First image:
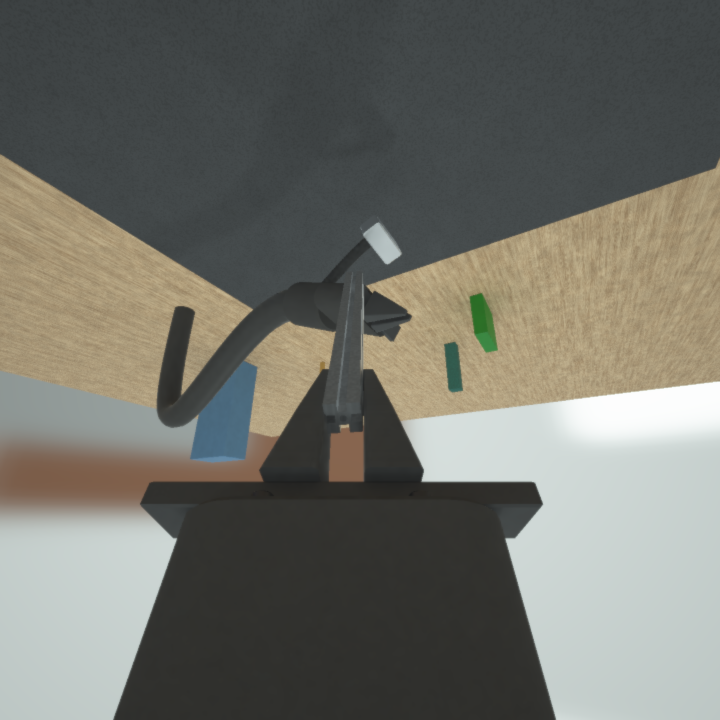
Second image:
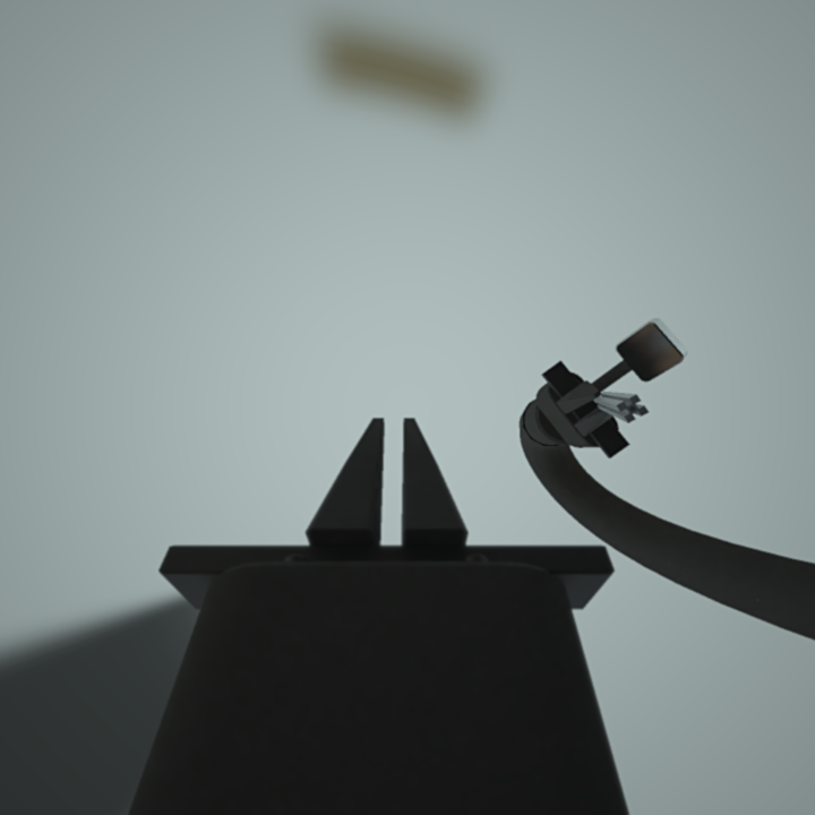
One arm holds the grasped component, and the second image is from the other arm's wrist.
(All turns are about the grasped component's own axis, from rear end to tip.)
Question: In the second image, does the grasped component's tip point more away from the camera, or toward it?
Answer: toward
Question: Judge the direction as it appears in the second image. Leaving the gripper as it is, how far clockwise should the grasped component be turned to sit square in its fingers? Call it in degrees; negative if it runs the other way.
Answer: -5
